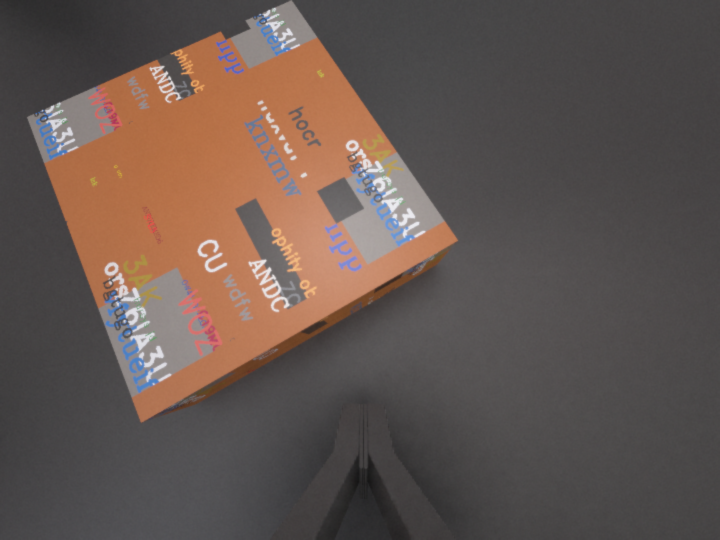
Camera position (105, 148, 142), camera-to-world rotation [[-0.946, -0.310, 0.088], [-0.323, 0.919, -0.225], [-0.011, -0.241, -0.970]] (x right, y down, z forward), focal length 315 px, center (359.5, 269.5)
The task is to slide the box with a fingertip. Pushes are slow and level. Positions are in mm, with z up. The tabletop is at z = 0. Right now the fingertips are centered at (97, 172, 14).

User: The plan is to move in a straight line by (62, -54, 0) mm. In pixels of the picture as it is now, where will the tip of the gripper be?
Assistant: (266, 239)

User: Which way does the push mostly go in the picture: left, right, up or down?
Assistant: up

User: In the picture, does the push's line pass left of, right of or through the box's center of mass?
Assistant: Through it

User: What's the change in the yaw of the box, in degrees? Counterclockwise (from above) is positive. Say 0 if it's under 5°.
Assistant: 0

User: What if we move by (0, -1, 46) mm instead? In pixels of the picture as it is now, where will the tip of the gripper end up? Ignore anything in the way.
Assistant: (364, 456)
